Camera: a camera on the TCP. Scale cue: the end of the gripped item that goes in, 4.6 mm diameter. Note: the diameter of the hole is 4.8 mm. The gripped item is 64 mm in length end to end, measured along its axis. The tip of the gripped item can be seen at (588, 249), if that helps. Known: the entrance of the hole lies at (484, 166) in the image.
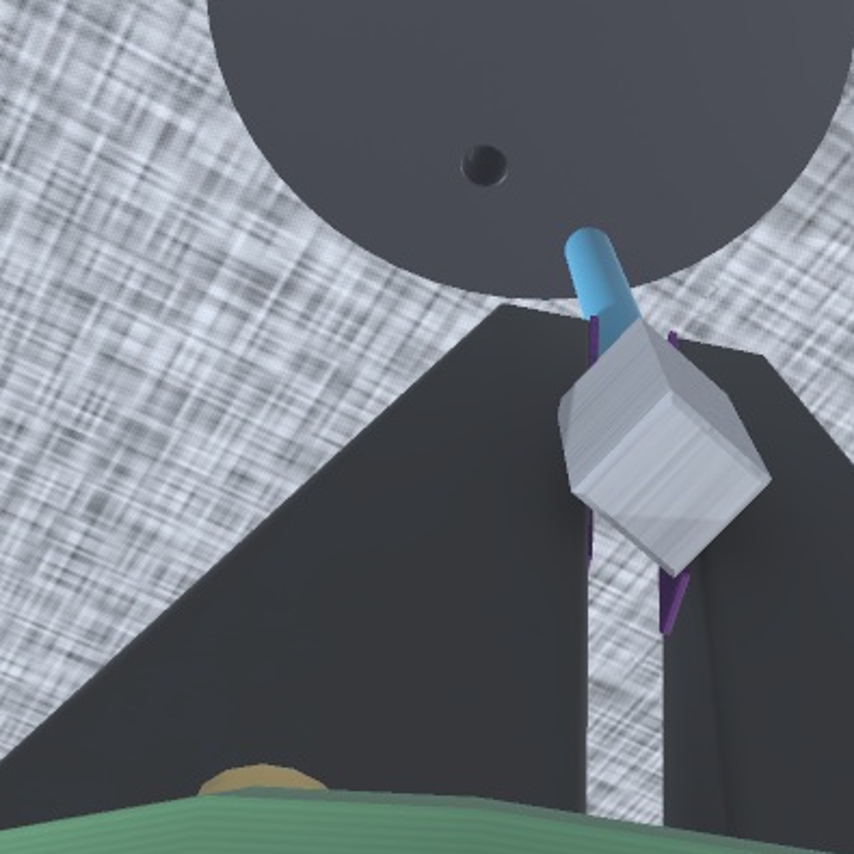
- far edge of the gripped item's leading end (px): (586, 268)
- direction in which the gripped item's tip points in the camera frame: [-0.10, -0.30, 0.95]
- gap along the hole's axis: 17 mm
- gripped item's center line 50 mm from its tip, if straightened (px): (568, 610)
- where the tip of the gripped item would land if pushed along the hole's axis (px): (592, 165)
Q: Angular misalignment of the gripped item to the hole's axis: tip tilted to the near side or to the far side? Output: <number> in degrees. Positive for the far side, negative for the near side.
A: +19
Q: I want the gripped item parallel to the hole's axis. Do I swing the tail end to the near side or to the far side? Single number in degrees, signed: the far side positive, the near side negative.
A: +19
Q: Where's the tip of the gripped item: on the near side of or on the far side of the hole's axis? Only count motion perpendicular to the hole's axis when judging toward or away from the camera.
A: near side
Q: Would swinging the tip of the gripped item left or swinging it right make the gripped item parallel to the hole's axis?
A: right
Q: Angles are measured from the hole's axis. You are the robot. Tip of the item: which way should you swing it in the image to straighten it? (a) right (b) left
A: a
